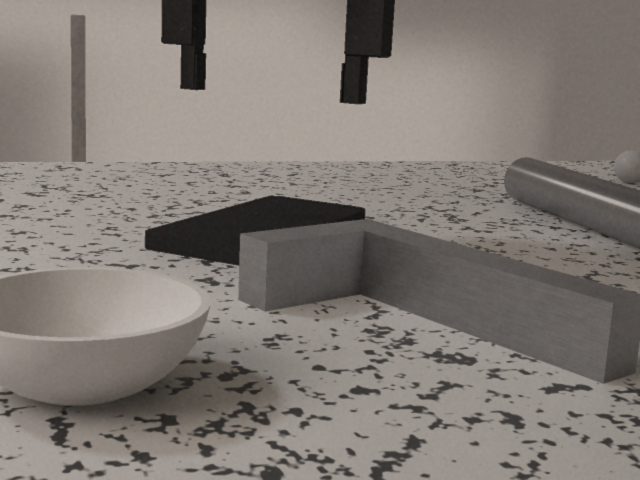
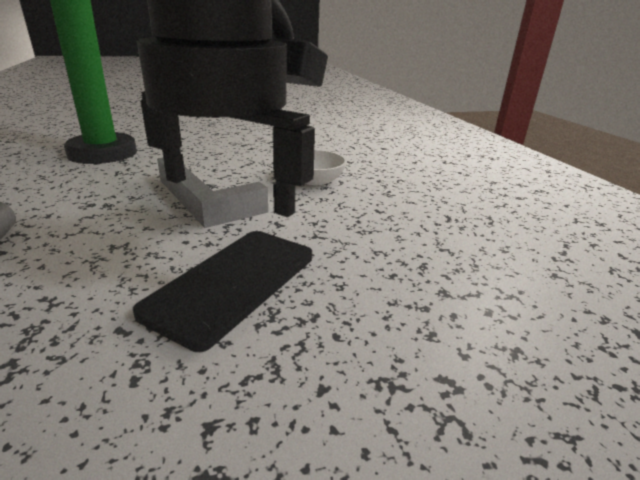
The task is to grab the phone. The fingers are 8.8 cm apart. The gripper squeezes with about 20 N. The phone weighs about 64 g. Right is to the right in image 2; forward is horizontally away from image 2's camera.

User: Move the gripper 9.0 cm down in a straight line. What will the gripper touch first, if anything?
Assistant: The table
